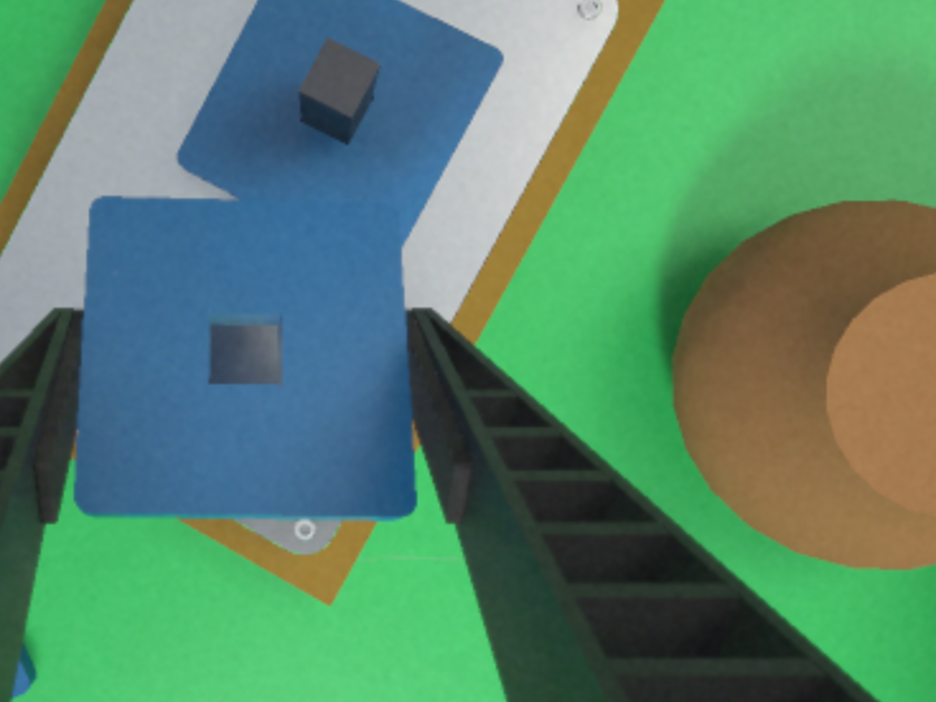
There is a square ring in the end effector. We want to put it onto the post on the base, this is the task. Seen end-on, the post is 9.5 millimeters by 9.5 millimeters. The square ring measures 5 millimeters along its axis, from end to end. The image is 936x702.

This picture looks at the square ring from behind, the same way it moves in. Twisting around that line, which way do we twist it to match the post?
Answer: Clockwise.
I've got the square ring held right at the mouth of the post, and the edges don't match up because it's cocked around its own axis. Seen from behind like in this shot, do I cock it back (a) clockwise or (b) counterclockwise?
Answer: a
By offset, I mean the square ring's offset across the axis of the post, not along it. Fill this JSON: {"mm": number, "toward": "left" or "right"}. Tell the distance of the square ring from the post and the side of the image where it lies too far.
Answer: {"mm": 14.0, "toward": "left"}
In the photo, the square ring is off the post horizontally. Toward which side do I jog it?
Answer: The right side
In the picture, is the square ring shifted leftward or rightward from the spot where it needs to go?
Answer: It's shifted leftward.
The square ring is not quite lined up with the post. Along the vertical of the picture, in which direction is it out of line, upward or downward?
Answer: Downward
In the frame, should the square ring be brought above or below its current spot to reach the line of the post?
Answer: Above
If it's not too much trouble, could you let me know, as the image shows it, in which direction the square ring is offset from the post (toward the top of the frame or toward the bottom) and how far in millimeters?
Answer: Toward the bottom of the frame, 43.7 mm
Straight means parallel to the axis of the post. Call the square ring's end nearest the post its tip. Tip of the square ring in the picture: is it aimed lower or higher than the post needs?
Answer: lower
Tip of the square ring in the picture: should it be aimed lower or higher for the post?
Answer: higher
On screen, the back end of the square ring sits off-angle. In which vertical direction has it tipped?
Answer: Up
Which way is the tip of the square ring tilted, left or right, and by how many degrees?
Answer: Left, 8.9 degrees
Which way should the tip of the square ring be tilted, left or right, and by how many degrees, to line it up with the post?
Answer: Right, 8.9 degrees
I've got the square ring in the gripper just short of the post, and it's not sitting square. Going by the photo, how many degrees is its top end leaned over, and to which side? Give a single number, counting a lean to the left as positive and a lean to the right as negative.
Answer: -8.9°
